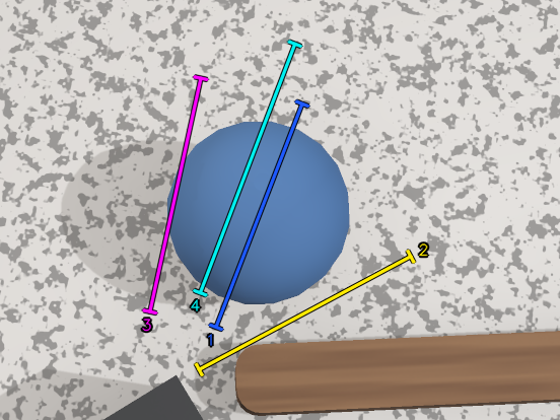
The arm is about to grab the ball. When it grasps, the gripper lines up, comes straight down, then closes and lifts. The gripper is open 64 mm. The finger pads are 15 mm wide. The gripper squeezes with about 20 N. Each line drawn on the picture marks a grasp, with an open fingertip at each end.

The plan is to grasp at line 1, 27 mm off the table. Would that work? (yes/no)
yes
